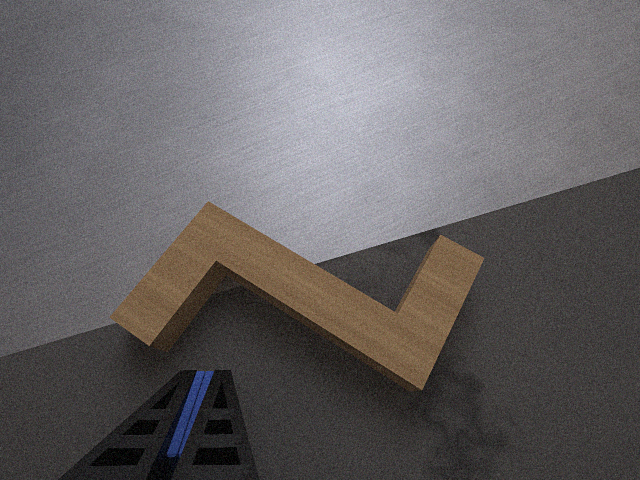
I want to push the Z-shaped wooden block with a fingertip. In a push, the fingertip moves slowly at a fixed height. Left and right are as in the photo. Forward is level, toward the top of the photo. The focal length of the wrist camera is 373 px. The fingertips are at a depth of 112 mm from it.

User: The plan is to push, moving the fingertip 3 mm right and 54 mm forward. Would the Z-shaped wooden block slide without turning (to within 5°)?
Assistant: No.
